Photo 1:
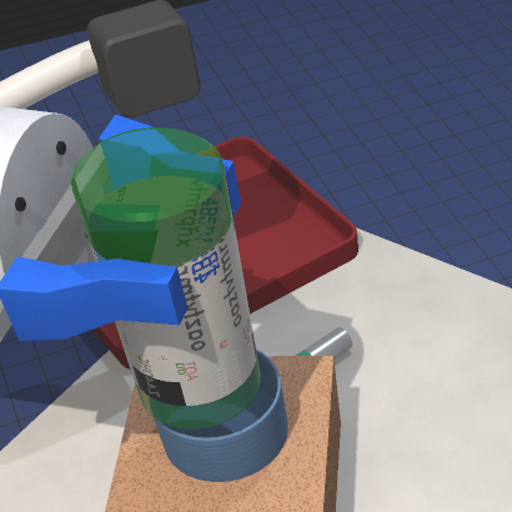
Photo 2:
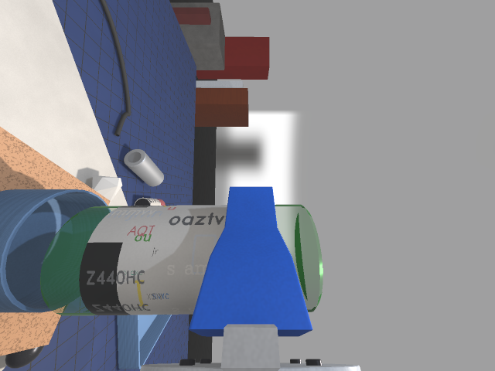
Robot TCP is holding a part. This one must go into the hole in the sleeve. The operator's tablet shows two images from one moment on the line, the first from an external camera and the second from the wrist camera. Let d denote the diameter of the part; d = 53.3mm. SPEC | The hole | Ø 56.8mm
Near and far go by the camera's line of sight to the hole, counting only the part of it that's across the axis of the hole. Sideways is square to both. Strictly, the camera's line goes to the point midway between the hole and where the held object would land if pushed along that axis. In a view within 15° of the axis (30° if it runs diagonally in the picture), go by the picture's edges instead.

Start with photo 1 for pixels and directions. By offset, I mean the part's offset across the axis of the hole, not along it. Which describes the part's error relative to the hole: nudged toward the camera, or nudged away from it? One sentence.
It's nudged toward the camera.
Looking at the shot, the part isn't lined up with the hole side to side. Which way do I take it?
Right
